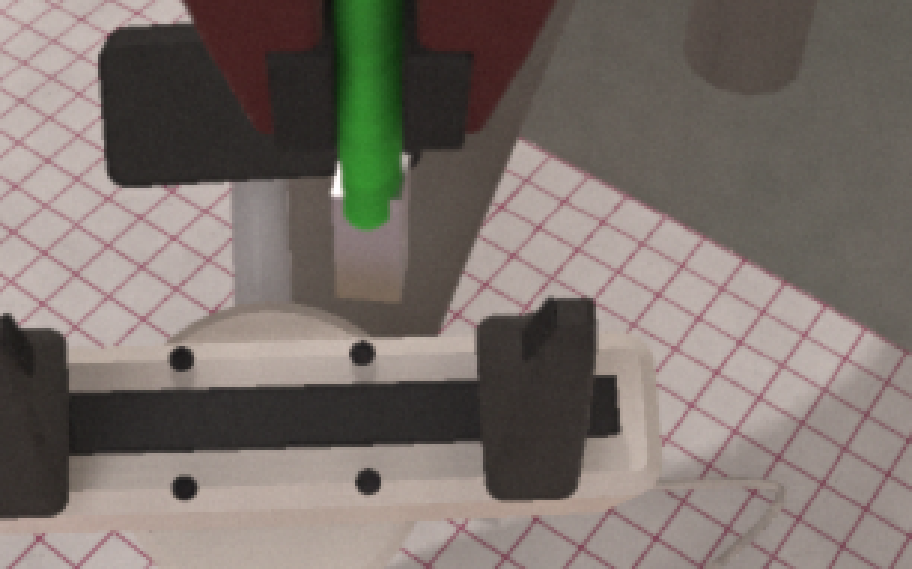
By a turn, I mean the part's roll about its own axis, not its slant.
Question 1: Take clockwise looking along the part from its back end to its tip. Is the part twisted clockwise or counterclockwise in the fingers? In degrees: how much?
Clockwise, 8 degrees
